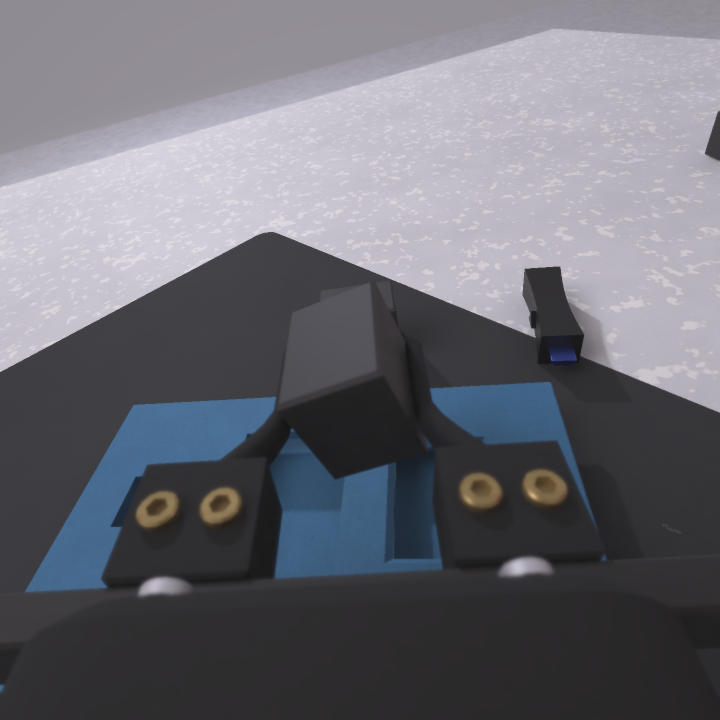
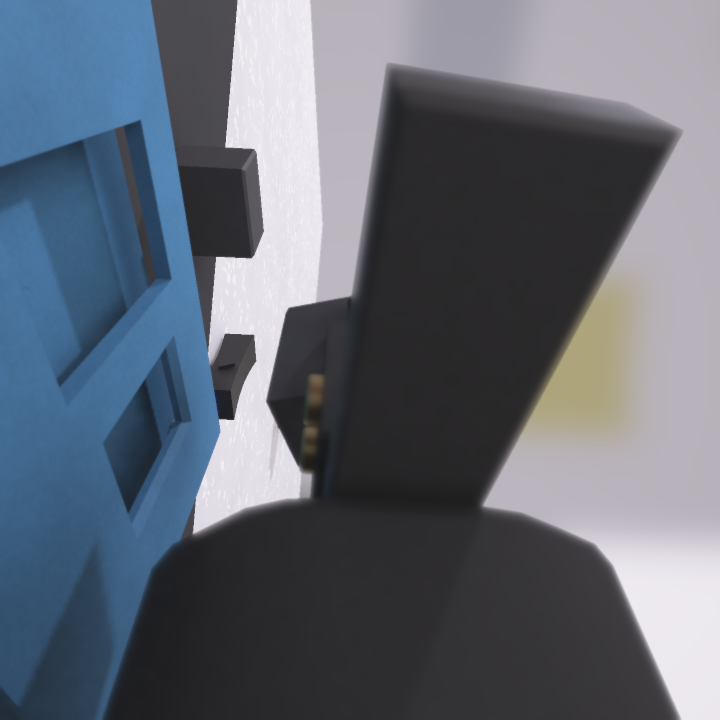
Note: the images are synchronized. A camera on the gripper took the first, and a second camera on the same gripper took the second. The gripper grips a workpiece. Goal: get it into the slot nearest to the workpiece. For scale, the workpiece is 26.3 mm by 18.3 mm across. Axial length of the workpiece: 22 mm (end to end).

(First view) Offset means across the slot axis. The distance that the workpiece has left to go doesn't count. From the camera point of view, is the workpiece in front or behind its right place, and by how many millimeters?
Behind, 3.3 mm
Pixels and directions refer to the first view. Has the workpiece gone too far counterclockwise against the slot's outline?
Yes
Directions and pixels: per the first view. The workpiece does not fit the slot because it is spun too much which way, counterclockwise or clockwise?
counterclockwise
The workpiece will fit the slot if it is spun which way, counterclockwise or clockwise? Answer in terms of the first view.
clockwise
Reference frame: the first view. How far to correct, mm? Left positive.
-10.7 mm
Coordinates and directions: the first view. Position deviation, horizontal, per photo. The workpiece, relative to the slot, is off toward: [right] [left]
Left
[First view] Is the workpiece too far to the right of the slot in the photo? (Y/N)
N
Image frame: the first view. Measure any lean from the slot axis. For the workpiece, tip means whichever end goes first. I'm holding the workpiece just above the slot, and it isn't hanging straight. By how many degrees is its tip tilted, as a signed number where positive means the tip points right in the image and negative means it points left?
15°
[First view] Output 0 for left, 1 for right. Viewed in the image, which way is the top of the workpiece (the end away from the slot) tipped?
0
